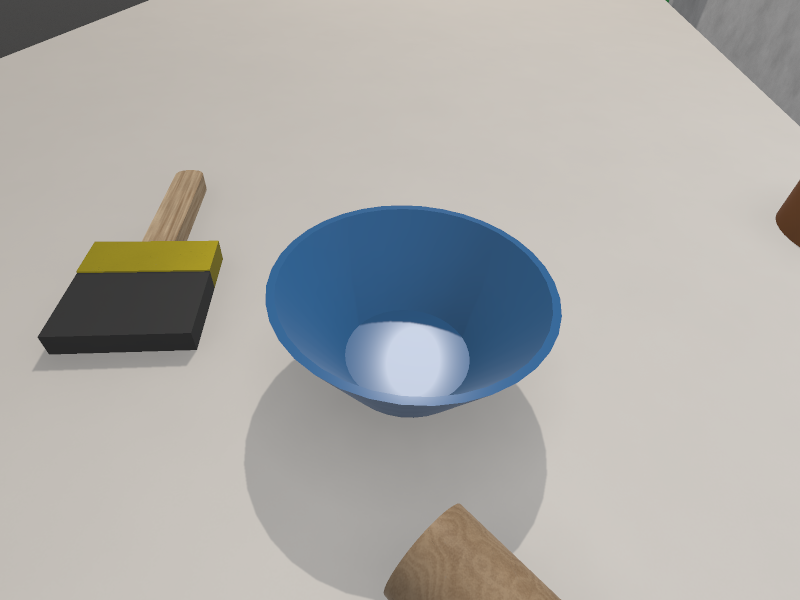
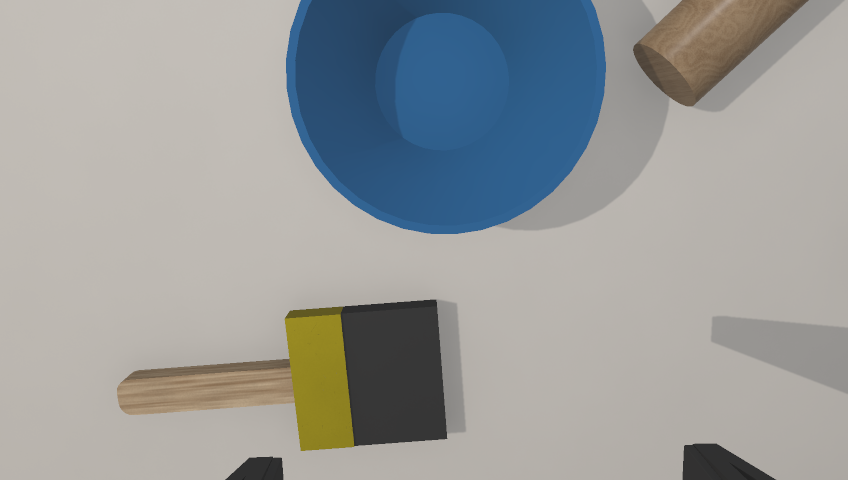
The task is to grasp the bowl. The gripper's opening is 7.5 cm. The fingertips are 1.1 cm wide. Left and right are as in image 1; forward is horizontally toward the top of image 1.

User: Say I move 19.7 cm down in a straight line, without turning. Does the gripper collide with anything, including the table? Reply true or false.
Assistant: true
